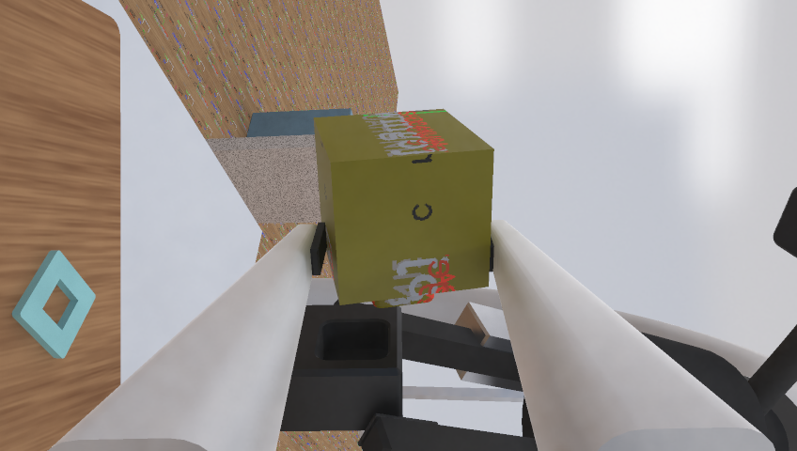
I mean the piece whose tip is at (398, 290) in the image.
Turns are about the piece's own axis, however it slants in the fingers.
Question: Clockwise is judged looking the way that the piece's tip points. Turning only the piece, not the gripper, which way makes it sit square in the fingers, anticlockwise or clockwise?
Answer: clockwise

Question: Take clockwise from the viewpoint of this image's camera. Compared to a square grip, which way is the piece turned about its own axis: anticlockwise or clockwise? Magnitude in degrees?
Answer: 11.8° anticlockwise
